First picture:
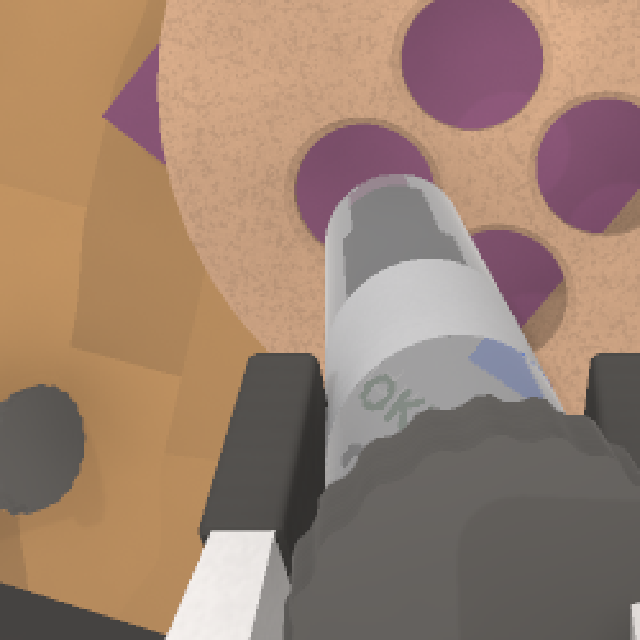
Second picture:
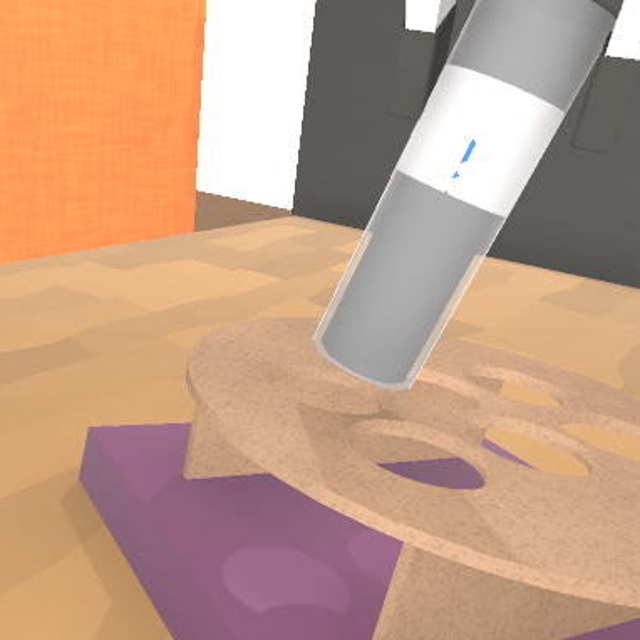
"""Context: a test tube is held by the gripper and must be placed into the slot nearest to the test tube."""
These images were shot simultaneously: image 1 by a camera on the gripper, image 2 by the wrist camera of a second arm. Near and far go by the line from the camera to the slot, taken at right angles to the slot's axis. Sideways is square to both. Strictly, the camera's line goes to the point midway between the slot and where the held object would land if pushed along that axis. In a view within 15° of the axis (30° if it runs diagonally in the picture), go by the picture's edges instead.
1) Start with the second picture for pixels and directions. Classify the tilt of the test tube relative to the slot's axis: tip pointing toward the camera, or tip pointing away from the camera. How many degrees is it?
away, 1 deg
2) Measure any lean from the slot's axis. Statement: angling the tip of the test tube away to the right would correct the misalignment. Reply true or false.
true
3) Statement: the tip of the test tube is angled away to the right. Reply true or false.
false
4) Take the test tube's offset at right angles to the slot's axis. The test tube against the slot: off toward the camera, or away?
toward the camera
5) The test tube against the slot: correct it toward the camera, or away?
away
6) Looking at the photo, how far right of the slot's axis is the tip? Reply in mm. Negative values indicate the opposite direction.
7.1
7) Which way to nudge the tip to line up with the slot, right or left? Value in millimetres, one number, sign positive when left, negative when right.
7.1
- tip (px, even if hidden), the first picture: (394, 239)
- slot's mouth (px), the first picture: (363, 195)
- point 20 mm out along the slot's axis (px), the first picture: (346, 227)
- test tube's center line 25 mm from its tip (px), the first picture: (406, 287)
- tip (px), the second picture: (360, 364)
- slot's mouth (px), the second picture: (327, 387)
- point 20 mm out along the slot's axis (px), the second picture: (344, 320)
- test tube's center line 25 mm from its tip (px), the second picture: (404, 280)
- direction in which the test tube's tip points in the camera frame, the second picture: [-0.36, 0.83, 0.41]
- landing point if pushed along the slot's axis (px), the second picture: (350, 401)
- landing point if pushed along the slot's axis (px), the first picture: (399, 221)
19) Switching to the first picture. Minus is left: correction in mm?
-9.9 mm
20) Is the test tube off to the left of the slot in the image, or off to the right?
It's off to the right.
